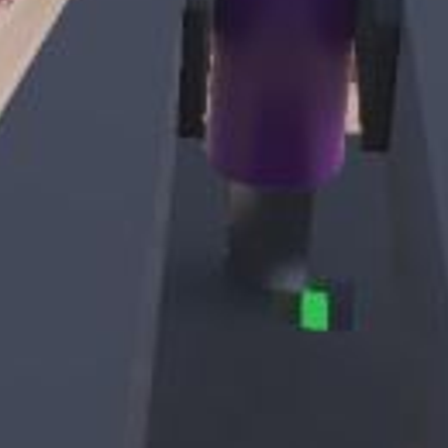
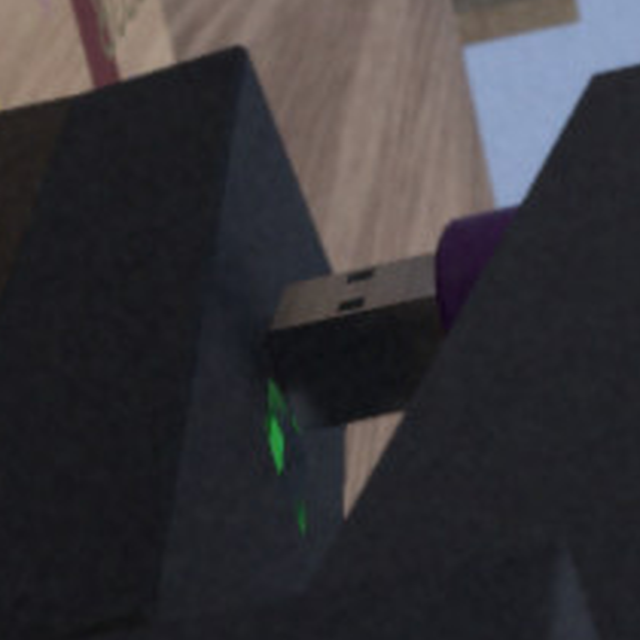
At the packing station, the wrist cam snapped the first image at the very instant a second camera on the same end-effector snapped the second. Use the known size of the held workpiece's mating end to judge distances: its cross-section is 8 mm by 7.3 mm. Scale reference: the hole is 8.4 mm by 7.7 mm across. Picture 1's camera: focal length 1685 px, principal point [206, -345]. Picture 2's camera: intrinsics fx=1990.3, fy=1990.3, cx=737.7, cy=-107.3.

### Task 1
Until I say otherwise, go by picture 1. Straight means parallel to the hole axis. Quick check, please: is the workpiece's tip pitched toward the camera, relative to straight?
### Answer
No

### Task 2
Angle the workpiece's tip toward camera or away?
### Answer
toward

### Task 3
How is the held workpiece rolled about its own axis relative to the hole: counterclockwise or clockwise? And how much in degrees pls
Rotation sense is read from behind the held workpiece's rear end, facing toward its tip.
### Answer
0°

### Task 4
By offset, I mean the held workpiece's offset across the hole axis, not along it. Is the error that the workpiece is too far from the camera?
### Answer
Yes

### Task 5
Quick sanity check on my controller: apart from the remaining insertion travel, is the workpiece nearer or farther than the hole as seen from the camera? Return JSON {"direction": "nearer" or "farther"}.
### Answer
{"direction": "farther"}
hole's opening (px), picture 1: [315, 302]
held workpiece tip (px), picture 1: [265, 261]
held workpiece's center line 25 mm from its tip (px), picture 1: [283, 28]
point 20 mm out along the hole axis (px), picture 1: [330, 96]
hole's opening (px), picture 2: [287, 449]
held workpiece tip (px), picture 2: [292, 354]
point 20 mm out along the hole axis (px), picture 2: [578, 355]
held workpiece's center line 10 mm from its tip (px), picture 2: [435, 322]
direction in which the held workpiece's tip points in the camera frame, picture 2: [-0.97, 0.23, 0.09]
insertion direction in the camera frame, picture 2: [-0.95, 0.30, -0.07]
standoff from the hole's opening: 2 mm
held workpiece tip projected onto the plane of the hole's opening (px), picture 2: [266, 362]
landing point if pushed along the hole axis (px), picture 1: [263, 279]
